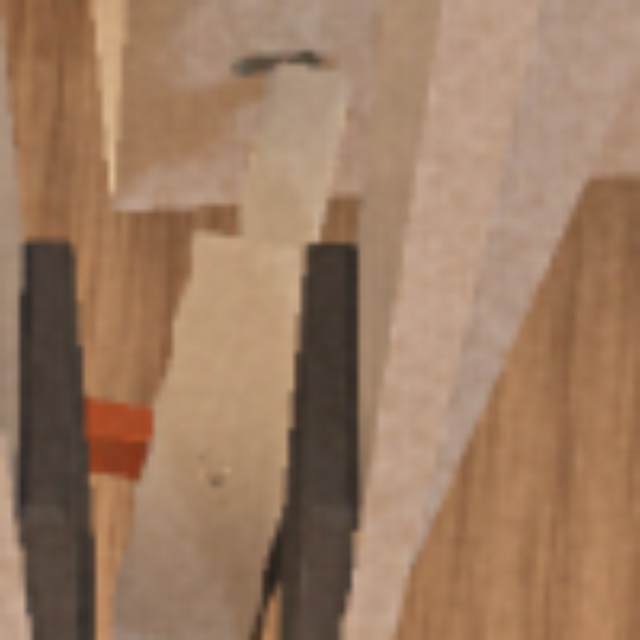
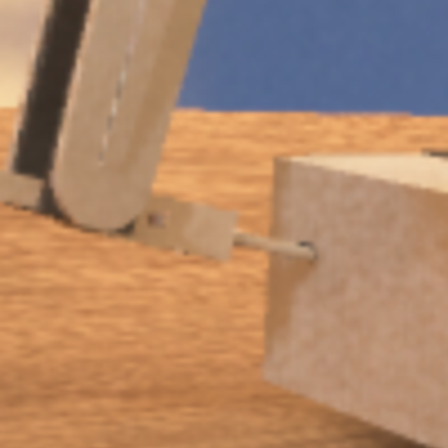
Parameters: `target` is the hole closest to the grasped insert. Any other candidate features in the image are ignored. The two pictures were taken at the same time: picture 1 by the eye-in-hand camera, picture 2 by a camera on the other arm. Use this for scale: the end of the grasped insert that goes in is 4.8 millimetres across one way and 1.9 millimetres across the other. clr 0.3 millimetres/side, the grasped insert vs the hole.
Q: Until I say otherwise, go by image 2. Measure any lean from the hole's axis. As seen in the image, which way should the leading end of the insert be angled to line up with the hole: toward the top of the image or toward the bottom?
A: top
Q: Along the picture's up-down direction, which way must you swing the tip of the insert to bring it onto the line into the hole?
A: Upward
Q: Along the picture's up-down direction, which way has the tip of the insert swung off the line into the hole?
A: Downward
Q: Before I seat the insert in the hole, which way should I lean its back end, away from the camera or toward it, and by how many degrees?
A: Toward the camera, by 15 degrees.
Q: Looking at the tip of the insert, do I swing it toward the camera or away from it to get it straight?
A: Away
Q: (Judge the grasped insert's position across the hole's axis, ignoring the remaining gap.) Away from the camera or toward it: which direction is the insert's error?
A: Toward the camera.
